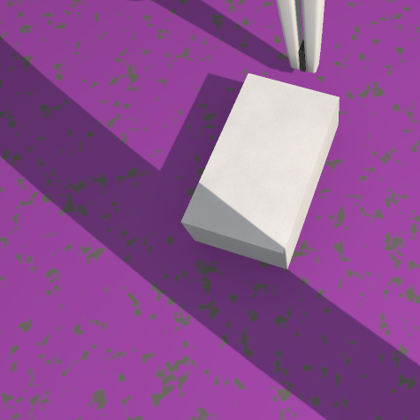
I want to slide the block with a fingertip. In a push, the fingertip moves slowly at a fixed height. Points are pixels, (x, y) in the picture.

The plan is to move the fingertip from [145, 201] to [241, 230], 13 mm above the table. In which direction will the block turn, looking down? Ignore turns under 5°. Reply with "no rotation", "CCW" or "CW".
CCW
